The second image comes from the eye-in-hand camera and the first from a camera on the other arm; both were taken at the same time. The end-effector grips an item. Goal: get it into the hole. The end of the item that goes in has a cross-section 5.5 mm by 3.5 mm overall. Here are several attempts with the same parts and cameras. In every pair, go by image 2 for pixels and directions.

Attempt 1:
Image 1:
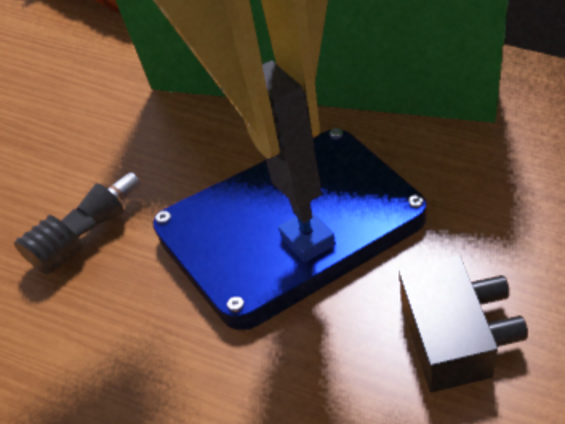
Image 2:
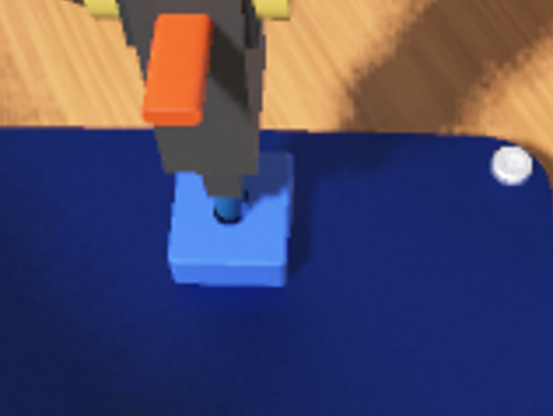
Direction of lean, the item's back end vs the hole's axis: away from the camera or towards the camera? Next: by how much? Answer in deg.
0°
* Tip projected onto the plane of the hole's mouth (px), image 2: (231, 204)

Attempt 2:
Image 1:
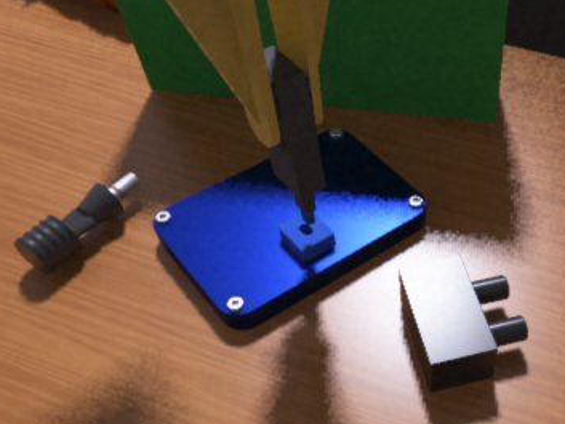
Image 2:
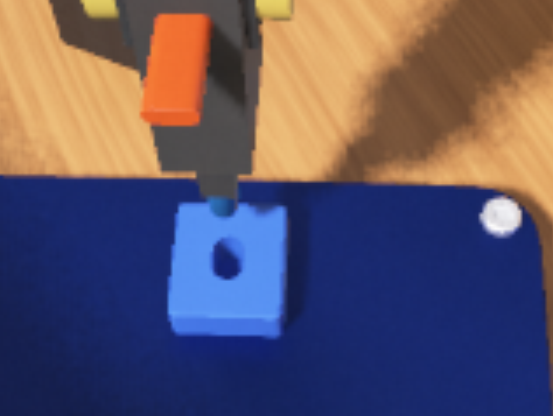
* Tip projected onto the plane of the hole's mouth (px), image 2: (229, 231)

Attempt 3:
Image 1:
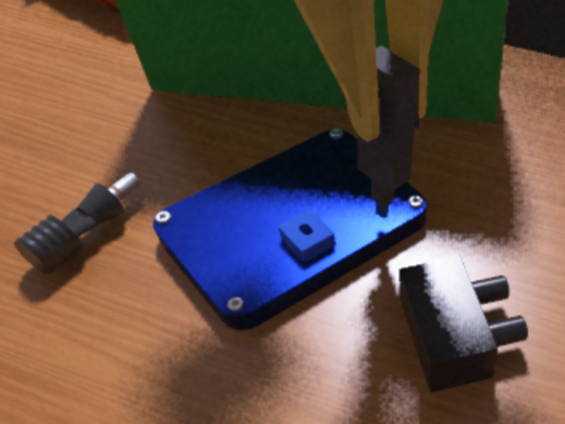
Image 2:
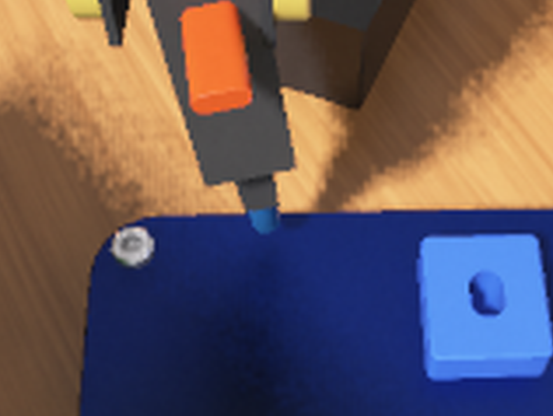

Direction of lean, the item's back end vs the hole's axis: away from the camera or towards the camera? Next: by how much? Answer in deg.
1° away
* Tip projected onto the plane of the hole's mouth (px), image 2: (265, 216)

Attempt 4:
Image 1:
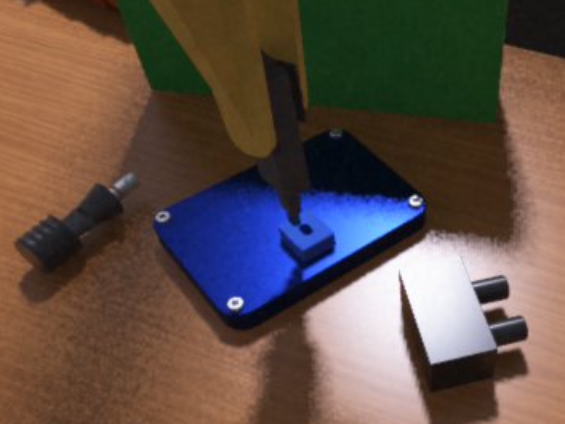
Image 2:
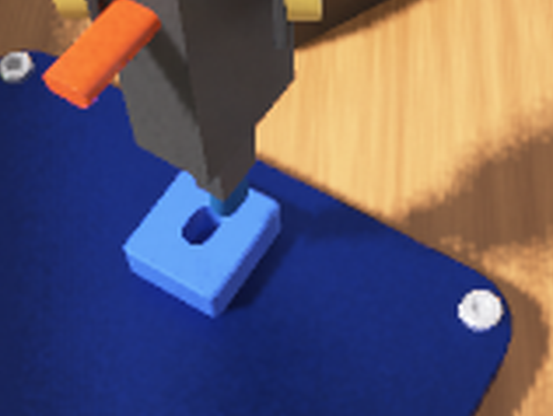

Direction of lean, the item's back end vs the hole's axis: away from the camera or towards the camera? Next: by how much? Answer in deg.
0°
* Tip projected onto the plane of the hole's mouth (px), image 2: (234, 231)
